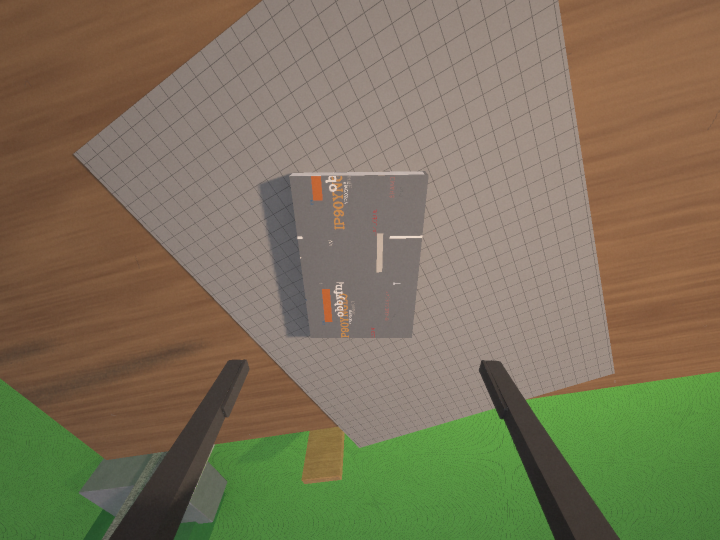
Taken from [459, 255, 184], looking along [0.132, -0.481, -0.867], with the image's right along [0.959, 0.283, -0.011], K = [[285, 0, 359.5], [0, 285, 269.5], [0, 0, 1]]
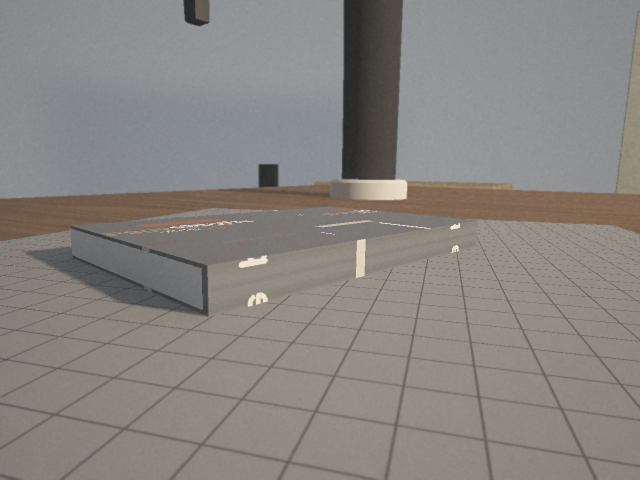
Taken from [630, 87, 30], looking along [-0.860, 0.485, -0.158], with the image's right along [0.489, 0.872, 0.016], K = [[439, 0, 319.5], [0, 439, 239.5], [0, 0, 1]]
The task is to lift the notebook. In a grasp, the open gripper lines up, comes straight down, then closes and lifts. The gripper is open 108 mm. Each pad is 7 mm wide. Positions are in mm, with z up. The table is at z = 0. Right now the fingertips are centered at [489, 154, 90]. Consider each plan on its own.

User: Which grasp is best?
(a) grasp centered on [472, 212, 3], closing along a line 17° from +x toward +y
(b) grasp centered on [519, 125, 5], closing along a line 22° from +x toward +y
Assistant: (a)

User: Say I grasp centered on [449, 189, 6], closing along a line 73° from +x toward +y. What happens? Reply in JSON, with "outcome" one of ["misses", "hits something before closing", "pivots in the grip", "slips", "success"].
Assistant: {"outcome": "slips"}

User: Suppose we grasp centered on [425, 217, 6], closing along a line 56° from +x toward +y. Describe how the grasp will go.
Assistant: The fingers miss it, and close on air.
